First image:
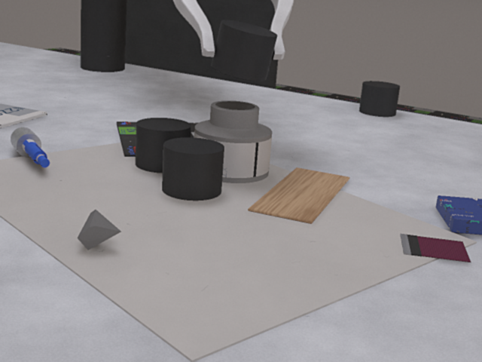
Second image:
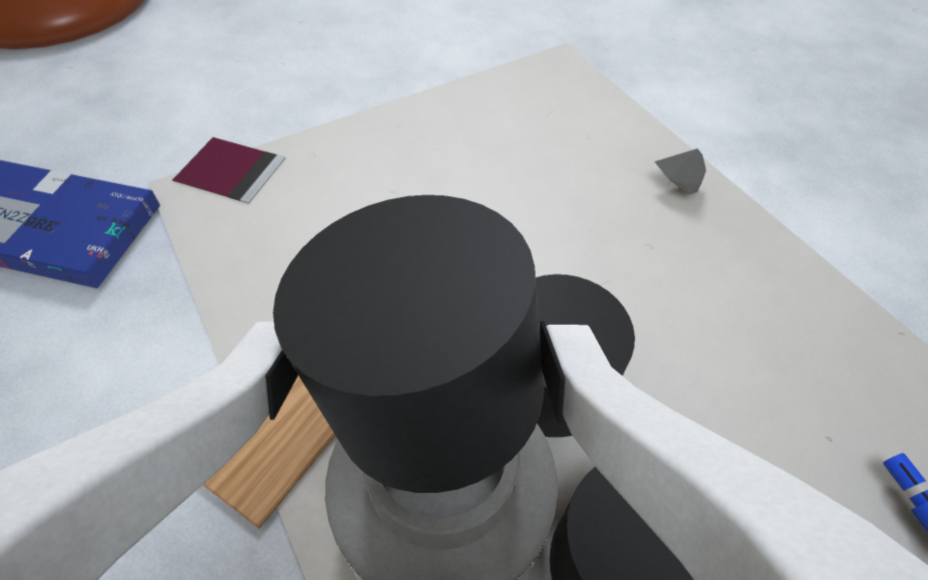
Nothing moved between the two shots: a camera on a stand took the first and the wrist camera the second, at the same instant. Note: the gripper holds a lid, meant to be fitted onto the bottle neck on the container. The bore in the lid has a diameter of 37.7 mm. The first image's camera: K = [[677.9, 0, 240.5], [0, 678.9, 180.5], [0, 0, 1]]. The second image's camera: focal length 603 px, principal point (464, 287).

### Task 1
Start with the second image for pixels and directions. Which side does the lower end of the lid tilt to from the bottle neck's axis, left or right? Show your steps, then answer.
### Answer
Lower end at (437, 391)
30 mm back along its center line: (405, 289)
If it were straight, that would be at (434, 301)
The difference has a component of 29.2 px left
At about 6.46 px/mm, that's 29.2 / 6.46 = 4.5 mm
Its upper end leans asin(4.5 / 30) = 9° that way, so its lower end points right
Answer: right
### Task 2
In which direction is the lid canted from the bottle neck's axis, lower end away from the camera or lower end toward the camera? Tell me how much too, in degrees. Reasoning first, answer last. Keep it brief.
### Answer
If it were straight, the lid would be seen about 27° from end-on
It's seen about 33° from end-on
Its upper end leans 33 - 27 = 6° away from the camera, so its lower end points toward the camera
Answer: toward, 6 degrees
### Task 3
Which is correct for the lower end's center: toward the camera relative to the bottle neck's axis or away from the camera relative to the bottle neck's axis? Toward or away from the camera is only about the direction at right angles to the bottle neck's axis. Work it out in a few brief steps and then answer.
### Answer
The second image: lower end at (437, 391), bottle neck at (441, 450)
The first image: lower end at (238, 72), bottle neck at (235, 105)
Let g be the gap along the axis, d the offset away from the second image's camera, and s the offset to the right in the second image
s ≈ -0.3 mm
In the second image it looks 11.1 mm out along the axis: 0.36 g + 0.93 d = 11.1
In the first image it looks 23.9 mm out along the axis: 0.98 g - 0.2 d - 0.05 s = 23.9
Solving: g = 24.8 mm, d = 2.3 mm
Answer: away
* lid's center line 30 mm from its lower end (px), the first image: (248, 30)
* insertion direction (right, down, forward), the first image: [-0.07, 0.95, 0.31]
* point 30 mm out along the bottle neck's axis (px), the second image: (439, 389)
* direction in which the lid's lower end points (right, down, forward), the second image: [0.14, 0.66, 0.74]
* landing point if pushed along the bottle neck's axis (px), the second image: (439, 441)
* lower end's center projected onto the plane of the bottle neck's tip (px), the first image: (236, 106)
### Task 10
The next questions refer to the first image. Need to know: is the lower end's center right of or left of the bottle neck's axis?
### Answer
right
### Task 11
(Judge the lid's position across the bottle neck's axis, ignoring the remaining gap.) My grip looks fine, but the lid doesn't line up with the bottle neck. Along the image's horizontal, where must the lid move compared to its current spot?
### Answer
To the left of it.
